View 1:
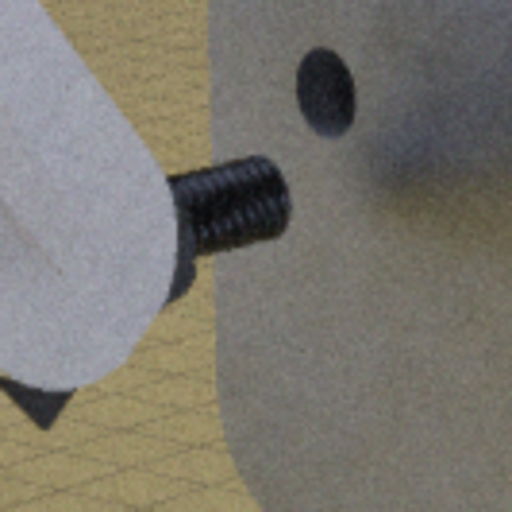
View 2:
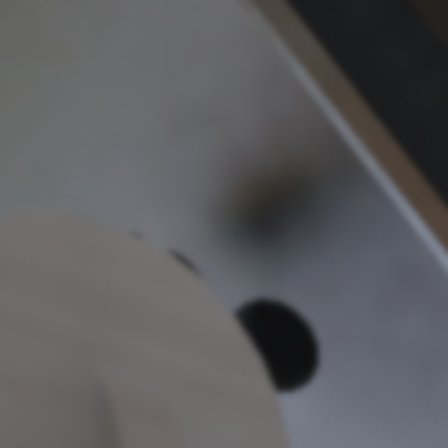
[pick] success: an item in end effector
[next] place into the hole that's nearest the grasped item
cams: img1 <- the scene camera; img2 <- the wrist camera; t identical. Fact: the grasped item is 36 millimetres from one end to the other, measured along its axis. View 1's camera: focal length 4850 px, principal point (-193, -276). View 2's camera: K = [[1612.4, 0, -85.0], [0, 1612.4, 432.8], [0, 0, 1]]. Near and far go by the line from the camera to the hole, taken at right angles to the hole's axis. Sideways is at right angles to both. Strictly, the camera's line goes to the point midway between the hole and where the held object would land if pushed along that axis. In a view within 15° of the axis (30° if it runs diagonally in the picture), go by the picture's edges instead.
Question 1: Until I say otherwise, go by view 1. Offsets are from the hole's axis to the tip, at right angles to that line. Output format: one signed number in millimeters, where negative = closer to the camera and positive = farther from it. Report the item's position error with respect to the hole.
2

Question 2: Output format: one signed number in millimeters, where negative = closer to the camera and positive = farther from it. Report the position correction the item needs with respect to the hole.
-2

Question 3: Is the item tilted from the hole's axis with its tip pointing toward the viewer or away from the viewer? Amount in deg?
Toward, 5.2 degrees

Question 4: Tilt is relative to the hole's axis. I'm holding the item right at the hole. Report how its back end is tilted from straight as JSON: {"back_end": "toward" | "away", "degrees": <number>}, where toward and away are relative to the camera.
{"back_end": "away", "degrees": 5.2}
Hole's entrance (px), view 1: (325, 93)
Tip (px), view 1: (268, 196)
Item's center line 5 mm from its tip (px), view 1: (208, 210)
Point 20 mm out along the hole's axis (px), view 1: (98, 134)
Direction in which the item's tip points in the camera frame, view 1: [0.86, -0.15, 0.50]
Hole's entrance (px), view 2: (271, 346)
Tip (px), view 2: (165, 294)
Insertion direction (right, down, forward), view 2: [0.61, -0.42, 0.67]
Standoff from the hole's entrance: 5 mm
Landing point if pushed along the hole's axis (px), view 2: (209, 263)
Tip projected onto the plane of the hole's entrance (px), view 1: (326, 184)
